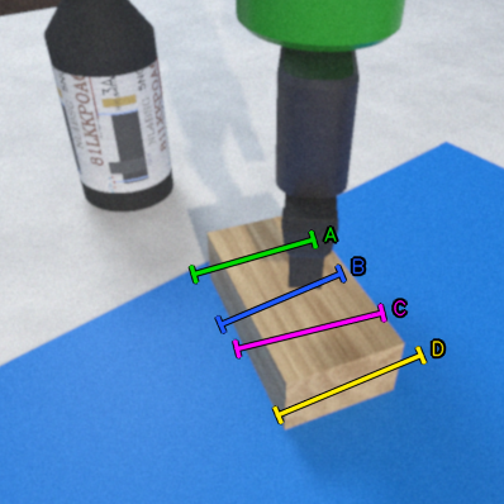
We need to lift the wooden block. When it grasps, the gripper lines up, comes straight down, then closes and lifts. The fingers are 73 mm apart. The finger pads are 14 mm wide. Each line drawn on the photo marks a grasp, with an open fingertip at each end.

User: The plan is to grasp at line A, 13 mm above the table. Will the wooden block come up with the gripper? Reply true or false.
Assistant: true
